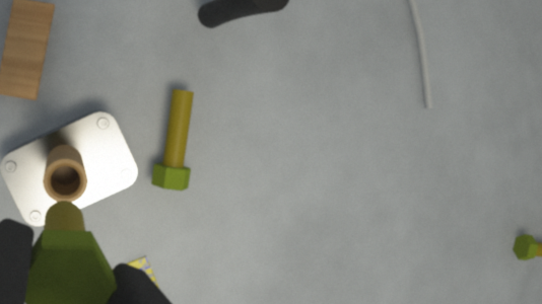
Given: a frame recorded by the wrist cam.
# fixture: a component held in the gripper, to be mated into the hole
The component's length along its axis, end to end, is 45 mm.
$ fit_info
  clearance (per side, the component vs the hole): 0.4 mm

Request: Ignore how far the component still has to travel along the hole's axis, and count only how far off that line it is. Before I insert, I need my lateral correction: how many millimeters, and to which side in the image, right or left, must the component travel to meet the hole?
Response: 0.7 mm, right
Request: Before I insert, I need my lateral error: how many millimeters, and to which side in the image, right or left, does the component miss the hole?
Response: 0.7 mm, left
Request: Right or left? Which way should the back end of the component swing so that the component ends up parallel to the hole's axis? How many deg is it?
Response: 0 degrees
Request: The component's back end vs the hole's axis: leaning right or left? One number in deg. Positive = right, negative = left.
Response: 0
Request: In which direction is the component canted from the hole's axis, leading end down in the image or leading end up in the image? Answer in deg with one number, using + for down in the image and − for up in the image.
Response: -1
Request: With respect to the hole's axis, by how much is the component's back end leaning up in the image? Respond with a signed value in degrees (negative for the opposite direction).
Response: -1
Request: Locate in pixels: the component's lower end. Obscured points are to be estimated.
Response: (63, 219)
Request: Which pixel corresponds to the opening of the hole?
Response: (65, 181)
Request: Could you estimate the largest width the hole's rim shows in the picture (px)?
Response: 31
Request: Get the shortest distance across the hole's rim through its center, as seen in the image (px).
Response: 30
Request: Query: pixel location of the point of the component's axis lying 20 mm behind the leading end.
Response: (64, 244)
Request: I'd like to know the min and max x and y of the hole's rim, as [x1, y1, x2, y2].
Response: [50, 166, 80, 196]
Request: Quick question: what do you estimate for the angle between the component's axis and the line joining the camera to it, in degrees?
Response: 15
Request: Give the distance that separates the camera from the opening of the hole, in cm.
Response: 18.1 cm
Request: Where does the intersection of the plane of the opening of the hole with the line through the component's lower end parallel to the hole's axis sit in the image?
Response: (63, 182)
